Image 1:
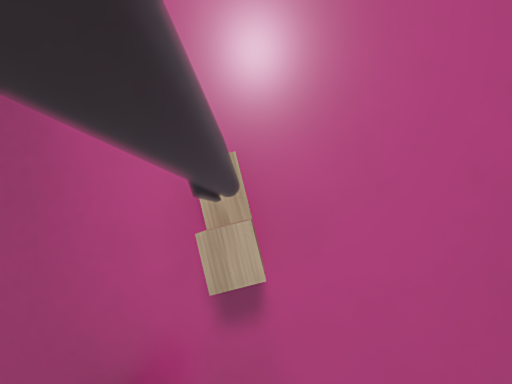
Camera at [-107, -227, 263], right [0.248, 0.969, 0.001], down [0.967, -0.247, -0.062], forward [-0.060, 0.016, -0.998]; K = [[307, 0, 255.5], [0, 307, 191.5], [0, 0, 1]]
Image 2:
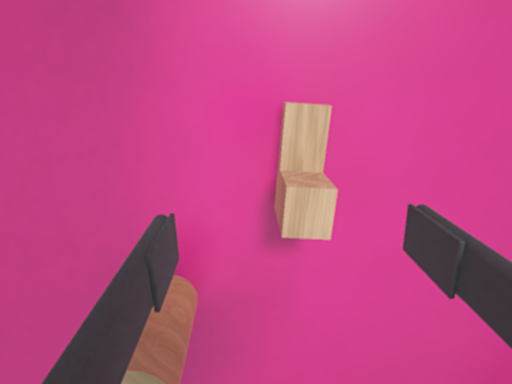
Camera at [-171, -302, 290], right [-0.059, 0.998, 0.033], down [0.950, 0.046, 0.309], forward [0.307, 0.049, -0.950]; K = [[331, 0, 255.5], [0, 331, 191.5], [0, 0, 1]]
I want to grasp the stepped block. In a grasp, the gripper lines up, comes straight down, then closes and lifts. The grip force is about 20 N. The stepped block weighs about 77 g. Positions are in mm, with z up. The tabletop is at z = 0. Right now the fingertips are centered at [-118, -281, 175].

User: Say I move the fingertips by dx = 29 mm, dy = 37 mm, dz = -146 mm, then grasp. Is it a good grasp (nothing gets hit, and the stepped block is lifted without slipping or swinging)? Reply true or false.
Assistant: true

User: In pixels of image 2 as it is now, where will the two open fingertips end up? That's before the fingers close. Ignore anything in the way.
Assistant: [256, 193] and [360, 189]
